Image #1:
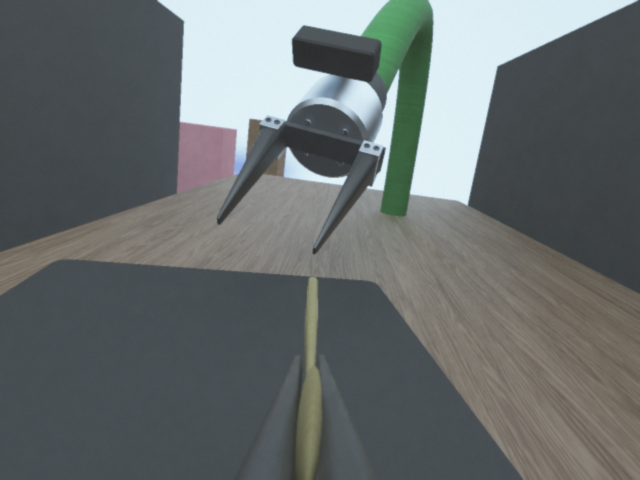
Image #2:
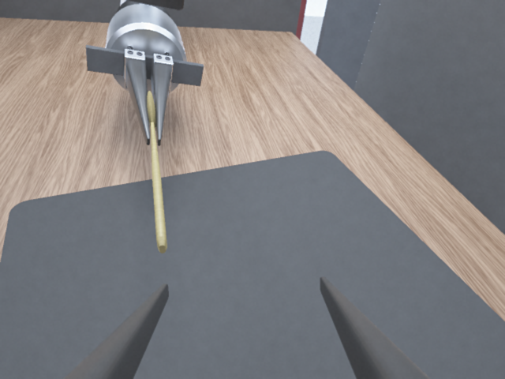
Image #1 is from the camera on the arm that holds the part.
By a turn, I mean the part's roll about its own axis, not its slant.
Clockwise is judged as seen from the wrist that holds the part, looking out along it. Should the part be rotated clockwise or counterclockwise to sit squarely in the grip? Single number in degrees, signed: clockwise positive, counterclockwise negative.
-9
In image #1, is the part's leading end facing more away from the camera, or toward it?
Away
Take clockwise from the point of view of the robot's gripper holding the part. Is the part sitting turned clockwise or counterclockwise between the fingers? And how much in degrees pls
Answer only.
Clockwise, 9°
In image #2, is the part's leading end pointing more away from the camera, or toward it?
Toward
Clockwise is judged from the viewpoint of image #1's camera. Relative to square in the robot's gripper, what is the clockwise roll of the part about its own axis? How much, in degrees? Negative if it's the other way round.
9
